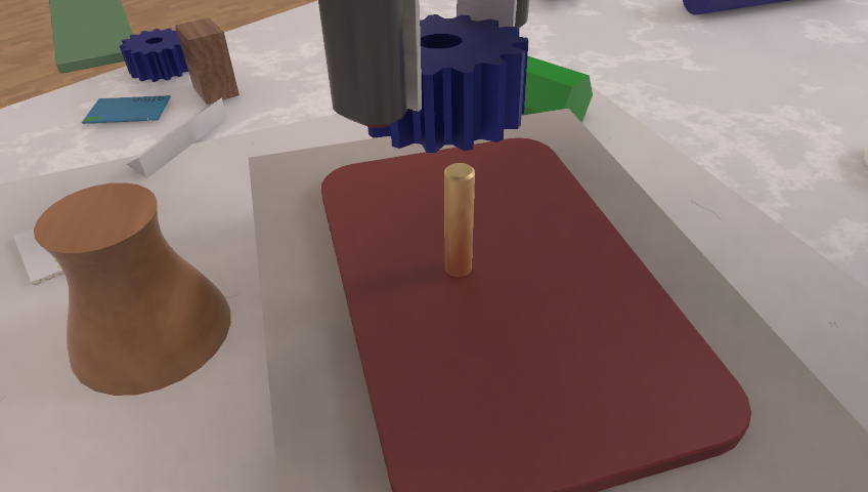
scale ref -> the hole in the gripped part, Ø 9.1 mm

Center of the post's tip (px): (459, 169)
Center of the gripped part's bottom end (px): (441, 113)
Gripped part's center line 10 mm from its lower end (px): (440, 68)
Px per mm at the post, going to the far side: 2.4
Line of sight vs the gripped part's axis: 65.1°
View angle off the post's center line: 56.2°
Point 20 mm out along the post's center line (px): (460, 92)
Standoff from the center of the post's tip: 16.0 mm
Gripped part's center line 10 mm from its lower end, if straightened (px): (441, 69)
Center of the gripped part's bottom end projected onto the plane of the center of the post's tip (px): (442, 174)
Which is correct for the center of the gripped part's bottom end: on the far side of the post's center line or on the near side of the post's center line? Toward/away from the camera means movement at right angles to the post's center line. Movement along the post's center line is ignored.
Near side
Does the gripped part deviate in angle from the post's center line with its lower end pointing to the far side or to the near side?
Near side
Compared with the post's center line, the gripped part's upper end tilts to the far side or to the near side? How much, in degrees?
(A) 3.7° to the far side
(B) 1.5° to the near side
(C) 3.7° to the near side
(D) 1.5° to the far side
A
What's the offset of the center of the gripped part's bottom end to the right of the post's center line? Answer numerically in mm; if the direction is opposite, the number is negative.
-4.1
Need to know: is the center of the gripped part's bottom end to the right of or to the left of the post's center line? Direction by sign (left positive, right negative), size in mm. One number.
4.1
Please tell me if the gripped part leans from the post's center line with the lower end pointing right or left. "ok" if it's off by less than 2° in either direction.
ok
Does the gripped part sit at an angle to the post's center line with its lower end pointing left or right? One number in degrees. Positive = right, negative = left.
1.1
